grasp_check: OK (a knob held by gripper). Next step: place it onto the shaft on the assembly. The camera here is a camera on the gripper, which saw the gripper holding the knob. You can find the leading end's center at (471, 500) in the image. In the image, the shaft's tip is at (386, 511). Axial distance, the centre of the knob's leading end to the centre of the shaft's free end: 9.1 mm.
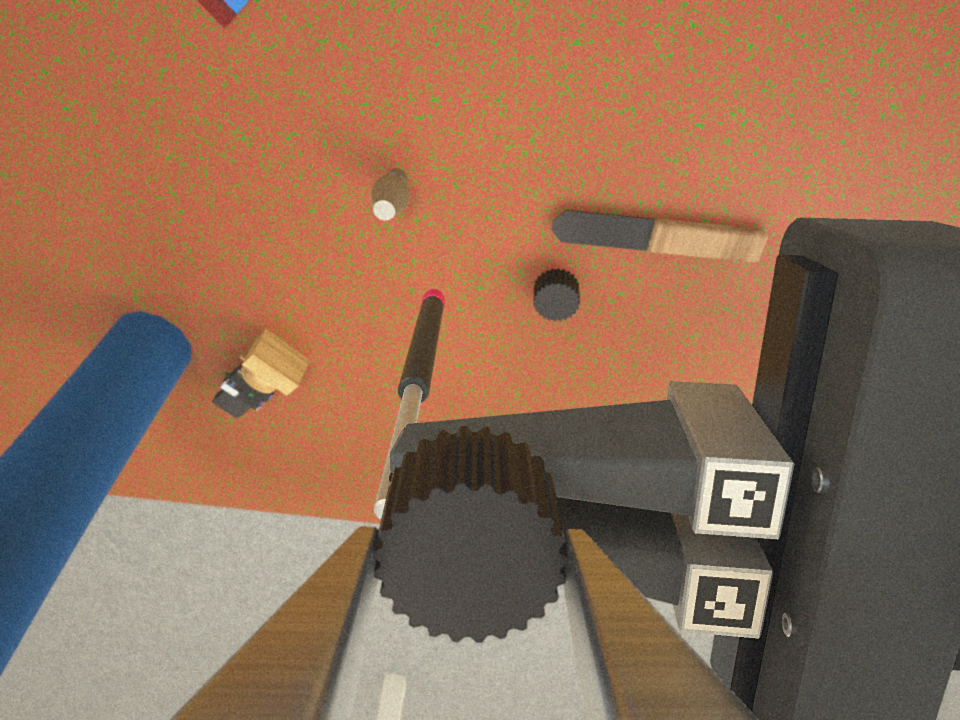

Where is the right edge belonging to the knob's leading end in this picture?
(547, 509)
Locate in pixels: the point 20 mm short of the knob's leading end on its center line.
(470, 565)
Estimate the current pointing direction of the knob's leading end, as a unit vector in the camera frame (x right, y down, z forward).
[0.00, -0.37, 0.93]
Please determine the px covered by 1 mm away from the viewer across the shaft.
3.8
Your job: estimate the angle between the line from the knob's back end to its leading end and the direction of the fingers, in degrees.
0.0 degrees
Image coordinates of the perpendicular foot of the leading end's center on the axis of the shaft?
(380, 537)
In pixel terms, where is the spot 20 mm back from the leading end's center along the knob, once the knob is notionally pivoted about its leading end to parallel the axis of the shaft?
(470, 565)
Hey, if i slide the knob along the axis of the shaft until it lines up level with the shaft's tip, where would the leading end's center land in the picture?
(472, 476)
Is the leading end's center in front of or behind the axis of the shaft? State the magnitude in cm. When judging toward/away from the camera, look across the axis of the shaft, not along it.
In front, 1.1 cm
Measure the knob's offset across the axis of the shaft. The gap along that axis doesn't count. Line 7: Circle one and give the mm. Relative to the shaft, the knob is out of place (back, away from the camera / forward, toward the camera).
Forward, toward the camera, 11 mm
